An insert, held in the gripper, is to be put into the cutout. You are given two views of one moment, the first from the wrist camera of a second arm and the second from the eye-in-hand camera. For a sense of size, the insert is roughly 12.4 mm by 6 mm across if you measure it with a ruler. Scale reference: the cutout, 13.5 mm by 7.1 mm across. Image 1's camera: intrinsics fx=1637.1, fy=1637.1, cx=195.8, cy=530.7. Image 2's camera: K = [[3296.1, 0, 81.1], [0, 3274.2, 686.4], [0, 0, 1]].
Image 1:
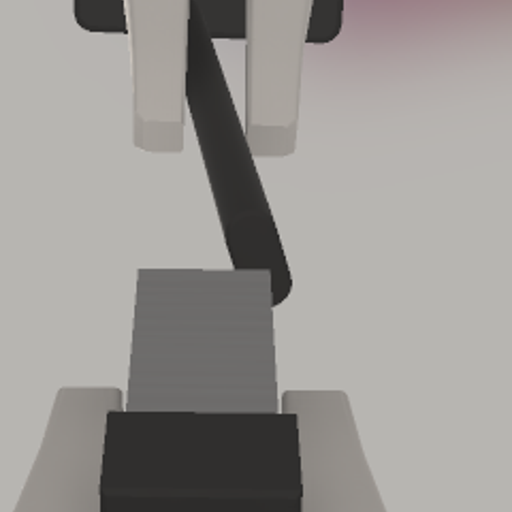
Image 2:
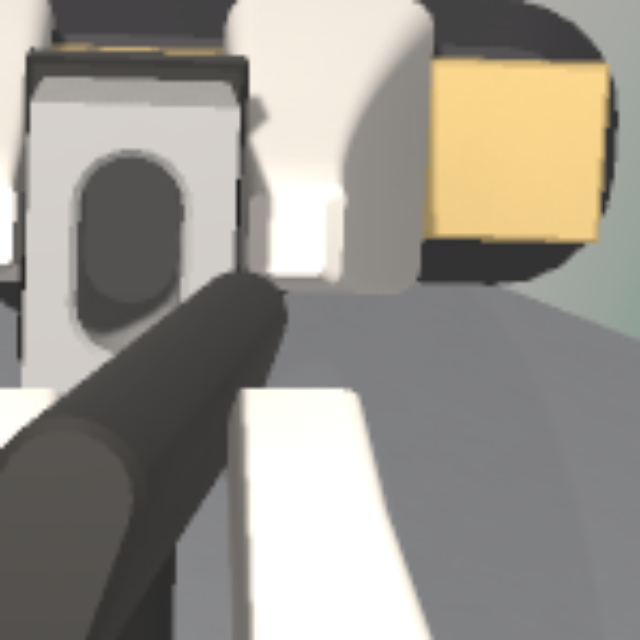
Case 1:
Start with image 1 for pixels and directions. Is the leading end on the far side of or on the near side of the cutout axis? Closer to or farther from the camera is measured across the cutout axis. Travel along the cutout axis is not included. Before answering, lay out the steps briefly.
Leading end at x=259, y=261, cutout at x=202, y=353
Gap along the axis ≈ 12.2 mm
Pushed straight in, it lands at x=261, y=311
Its miss has a component of 41.1 px to the near side
Scale that way ≈ 8.15 px/mm
Offset = 41.1 / 8.15 = 5.0 mm
=> Near side
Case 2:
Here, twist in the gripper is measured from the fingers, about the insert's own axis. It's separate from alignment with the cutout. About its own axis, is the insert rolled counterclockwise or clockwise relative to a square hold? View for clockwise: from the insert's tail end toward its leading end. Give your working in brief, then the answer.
Across its leading end, its midline runs from x=238, y=268 to x=280, y=254
Square in the fingers, that would run from x=237, y=261 to x=281, y=261
So it's rolled about 20° clockwise
=> Clockwise
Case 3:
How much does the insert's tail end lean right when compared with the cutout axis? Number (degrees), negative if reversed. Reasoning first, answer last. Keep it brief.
Leading end at x=259, y=261
50 mm back along its center line: x=215, y=118
If it were straight, that would be at x=251, y=101
The difference has a component of 36.5 px left
At about 7.19 px/mm, that's 36.5 / 7.19 = 5.1 mm
Its tail end leans asin(5.1 / 50) = 6° that way, so its leading end points right
=> -6
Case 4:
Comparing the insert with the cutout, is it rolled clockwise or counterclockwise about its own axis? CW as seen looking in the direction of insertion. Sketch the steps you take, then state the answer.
Across its leading end, its midline runs from x=238, y=268 to x=280, y=254
Matched to the cutout, that would run from x=237, y=262 to x=281, y=260
So it's rolled about 18° clockwise
=> Clockwise
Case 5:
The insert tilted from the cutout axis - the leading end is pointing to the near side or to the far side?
Near side
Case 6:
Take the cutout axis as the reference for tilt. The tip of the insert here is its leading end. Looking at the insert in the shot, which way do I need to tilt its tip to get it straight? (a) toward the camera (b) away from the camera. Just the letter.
b
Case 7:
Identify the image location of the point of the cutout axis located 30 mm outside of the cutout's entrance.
x=204, y=235
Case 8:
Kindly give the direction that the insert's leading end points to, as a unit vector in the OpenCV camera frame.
[0.09, 0.54, -0.84]
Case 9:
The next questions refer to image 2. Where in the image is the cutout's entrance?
x=129, y=257
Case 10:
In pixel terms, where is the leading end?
x=223, y=363
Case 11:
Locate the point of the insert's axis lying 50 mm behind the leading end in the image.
x=146, y=451
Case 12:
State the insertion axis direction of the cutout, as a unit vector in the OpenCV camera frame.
[0.02, -0.24, 0.97]
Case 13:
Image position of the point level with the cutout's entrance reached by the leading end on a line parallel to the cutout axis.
x=219, y=338
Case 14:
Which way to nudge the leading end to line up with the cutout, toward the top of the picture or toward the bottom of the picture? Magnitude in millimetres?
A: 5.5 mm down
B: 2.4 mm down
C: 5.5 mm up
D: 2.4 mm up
C
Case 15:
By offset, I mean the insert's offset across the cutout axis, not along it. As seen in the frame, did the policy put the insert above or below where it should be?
Below
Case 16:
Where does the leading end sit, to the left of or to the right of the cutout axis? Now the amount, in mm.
Right, 6.1 mm
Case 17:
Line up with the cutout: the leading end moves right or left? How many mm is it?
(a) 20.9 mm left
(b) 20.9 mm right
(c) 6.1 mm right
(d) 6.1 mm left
d
